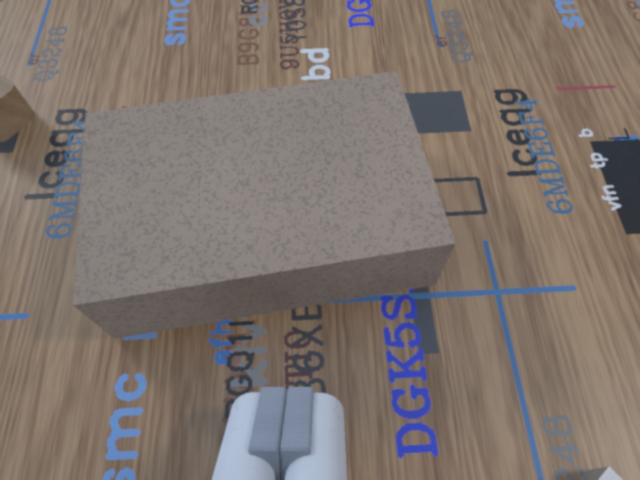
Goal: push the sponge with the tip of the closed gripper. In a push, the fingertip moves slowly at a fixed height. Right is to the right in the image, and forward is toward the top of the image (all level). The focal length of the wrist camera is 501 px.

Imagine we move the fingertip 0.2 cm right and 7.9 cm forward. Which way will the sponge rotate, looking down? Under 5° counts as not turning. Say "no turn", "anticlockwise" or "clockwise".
anticlockwise

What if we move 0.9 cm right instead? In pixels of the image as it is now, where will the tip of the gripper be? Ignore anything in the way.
[324, 411]

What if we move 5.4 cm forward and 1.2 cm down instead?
[295, 243]
